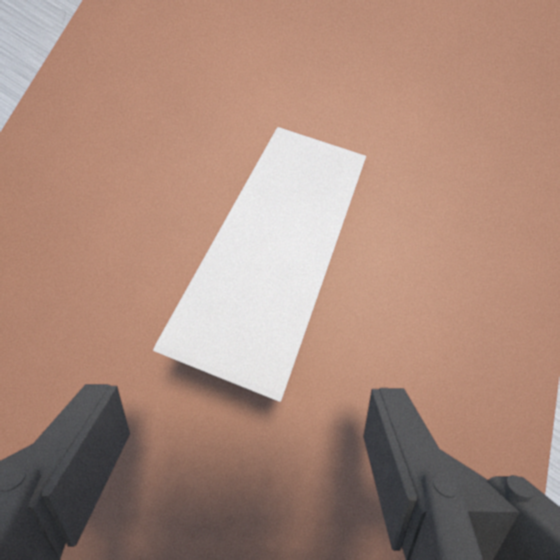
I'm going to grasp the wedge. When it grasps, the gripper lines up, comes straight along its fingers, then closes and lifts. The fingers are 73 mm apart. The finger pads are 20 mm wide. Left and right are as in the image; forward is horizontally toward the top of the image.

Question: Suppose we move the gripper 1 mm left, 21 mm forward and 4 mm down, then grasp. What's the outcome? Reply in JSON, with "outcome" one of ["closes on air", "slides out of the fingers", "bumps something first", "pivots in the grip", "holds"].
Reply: {"outcome": "holds"}
